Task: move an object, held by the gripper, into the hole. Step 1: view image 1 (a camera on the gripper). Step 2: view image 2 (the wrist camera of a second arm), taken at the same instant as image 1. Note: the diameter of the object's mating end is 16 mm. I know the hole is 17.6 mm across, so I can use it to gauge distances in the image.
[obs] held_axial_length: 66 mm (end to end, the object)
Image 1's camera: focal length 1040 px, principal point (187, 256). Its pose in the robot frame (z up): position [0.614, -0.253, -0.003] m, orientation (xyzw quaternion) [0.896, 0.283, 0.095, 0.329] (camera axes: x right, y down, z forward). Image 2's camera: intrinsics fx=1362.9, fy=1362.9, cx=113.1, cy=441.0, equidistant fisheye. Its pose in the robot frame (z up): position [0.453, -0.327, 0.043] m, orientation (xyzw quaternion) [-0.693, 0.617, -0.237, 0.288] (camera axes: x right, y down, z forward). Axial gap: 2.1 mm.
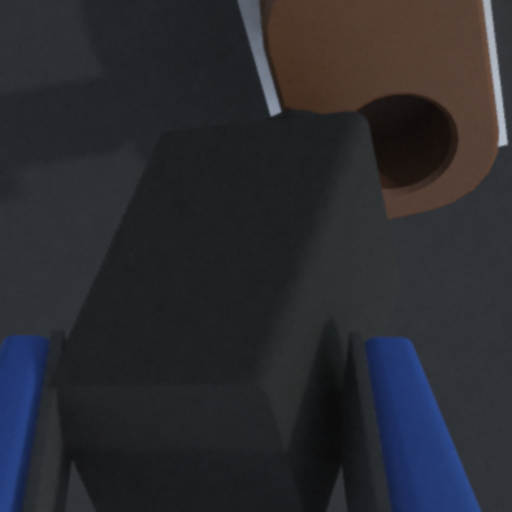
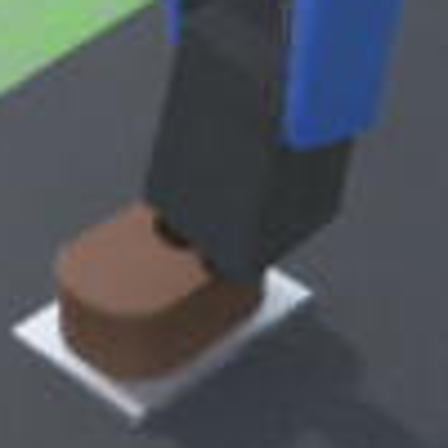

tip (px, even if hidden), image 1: (303, 152)
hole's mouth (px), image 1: (395, 146)
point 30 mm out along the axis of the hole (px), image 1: (426, 273)
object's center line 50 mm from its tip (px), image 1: (219, 371)
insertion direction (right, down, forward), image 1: [0.02, -0.64, 0.77]
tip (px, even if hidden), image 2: (229, 253)
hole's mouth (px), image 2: (195, 225)
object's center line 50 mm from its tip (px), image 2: (265, 89)
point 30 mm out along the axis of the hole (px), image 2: (197, 109)
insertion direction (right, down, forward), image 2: [0.03, 0.69, 0.72]
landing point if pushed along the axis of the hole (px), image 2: (229, 261)
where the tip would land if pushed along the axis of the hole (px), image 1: (302, 144)
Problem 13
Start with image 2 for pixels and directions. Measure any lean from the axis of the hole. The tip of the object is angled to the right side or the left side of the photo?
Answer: It is angled to the left side.
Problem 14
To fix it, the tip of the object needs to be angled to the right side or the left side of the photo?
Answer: It needs to be angled to the right side.
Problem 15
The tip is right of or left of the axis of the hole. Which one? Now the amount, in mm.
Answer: right, 7.4 mm
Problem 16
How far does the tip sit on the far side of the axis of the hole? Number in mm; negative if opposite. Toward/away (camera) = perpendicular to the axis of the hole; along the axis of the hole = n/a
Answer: -12.3
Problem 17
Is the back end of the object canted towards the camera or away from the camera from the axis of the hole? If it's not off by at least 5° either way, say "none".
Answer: towards
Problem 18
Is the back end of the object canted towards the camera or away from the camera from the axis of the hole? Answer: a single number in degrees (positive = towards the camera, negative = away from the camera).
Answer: 14
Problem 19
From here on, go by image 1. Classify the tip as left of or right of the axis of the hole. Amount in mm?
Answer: left, 13.9 mm
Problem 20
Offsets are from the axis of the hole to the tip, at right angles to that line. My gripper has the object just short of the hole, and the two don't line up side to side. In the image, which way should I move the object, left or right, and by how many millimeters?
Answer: Right, 13.9 mm
